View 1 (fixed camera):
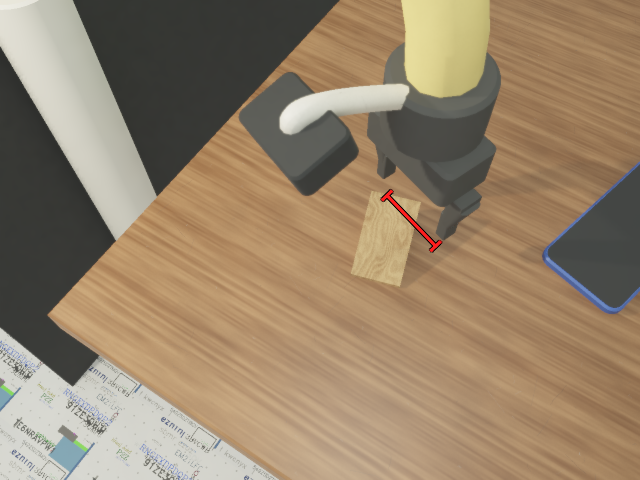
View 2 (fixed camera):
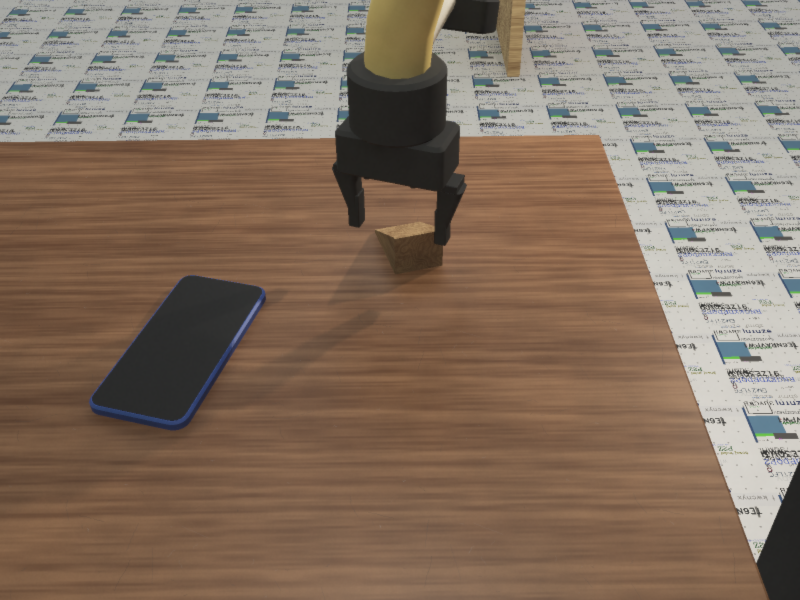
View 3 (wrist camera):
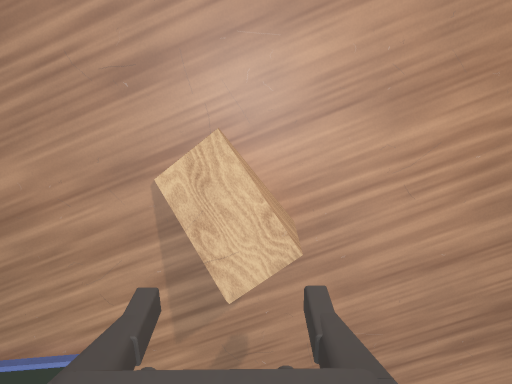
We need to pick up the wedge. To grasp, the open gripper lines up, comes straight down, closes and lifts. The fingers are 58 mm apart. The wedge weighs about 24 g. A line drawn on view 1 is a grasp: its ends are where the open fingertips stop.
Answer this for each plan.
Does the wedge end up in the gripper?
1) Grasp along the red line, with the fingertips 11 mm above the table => No.
